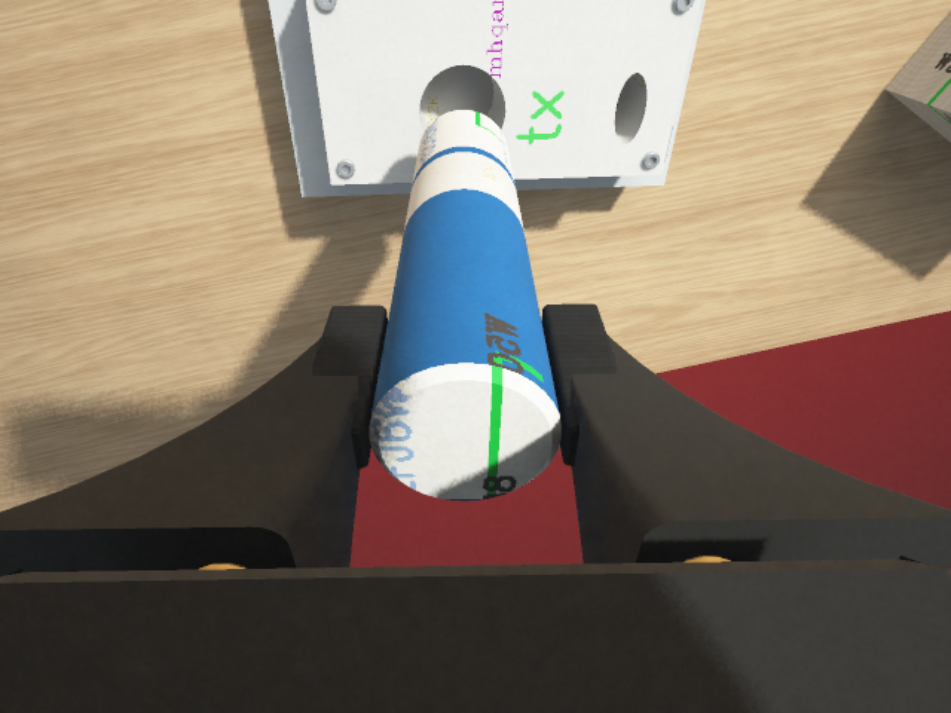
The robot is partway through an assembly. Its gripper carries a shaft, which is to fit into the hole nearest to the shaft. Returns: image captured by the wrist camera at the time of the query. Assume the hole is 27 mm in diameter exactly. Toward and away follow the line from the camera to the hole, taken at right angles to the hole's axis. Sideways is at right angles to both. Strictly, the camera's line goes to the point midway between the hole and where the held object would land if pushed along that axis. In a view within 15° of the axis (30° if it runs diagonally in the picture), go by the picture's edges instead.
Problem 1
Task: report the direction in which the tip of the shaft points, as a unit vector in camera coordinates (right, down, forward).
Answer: [-0.02, -0.61, 0.79]
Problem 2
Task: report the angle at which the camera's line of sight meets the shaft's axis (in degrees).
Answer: 19 deg
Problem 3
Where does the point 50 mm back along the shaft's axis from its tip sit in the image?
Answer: (464, 232)
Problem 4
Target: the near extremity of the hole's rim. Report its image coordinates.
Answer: (446, 68)
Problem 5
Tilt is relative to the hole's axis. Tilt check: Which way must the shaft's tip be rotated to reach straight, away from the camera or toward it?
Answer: The tip must be rotated 2° toward the camera.
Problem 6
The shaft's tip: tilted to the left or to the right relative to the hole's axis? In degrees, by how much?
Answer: right, 6 deg
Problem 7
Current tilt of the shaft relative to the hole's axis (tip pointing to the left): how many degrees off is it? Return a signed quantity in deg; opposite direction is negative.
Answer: -6
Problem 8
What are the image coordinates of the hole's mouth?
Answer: (462, 112)
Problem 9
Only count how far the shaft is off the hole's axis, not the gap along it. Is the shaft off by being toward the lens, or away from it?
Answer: Away from the lens, 4.6 mm.
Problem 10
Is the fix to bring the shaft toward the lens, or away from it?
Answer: Toward the lens, 4.6 mm.
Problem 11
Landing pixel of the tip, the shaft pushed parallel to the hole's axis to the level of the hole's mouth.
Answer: (455, 132)
